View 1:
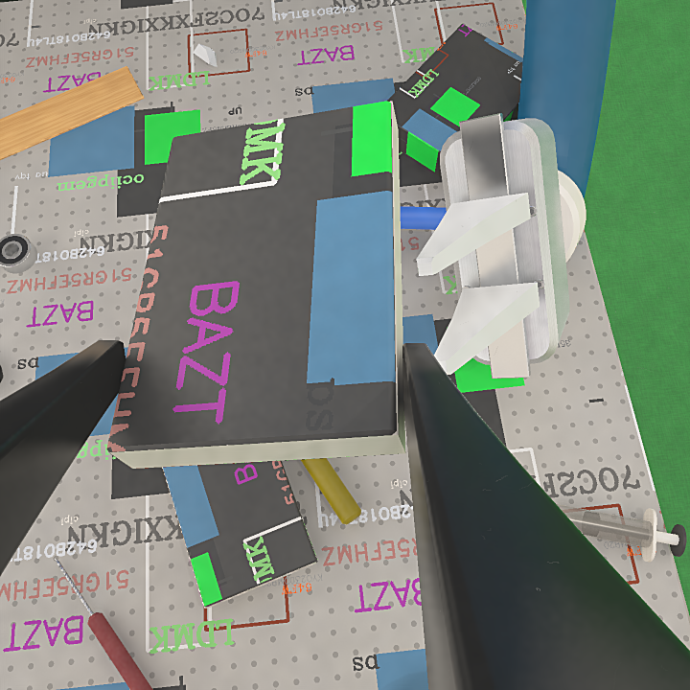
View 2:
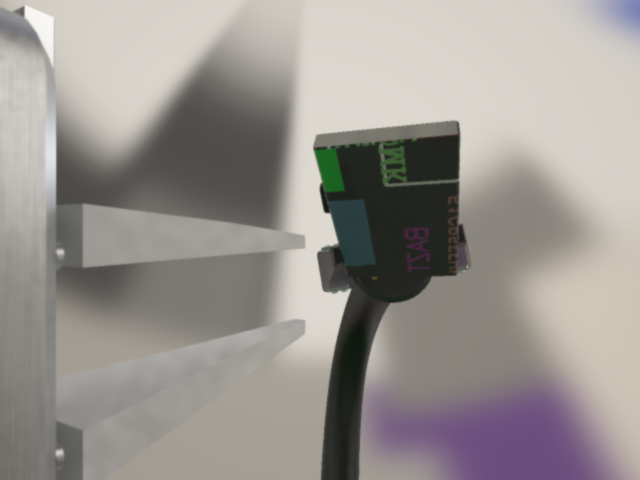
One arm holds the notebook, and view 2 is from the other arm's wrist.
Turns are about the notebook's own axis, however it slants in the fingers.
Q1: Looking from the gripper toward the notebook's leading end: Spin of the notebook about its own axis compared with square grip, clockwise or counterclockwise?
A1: counterclockwise
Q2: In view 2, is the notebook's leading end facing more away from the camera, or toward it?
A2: toward
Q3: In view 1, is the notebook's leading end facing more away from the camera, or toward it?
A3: away
